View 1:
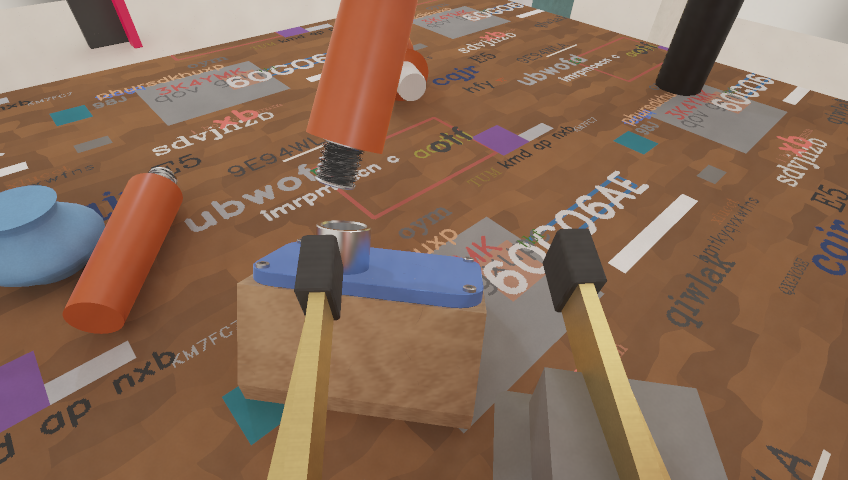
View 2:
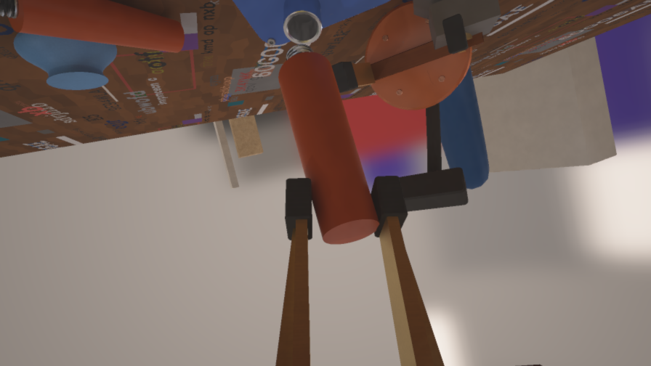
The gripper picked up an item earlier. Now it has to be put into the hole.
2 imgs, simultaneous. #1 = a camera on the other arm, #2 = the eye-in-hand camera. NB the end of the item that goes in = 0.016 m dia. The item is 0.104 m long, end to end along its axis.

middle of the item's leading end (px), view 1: (334, 184)
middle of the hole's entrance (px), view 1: (344, 225)
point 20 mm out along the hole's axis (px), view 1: (346, 173)
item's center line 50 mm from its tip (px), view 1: (369, 46)
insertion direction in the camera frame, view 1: [-0.09, 0.97, 0.22]
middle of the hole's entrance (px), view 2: (302, 29)
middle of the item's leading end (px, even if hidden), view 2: (300, 56)
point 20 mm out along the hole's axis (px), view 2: (303, 55)
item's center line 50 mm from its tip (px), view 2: (320, 125)
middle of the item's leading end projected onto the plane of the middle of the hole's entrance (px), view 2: (299, 35)
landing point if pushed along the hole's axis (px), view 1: (332, 225)
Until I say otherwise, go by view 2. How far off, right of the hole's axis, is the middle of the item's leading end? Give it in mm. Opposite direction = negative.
-1.8
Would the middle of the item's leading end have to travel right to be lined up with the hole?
yes
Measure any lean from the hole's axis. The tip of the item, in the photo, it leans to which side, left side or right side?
left
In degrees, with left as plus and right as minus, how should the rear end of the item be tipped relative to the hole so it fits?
+10°
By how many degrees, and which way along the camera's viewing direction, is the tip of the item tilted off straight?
6° away from the camera
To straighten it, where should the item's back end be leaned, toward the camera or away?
It should be leaned away from the camera.
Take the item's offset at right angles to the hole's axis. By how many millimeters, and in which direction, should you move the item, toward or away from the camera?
4.4 mm toward the camera
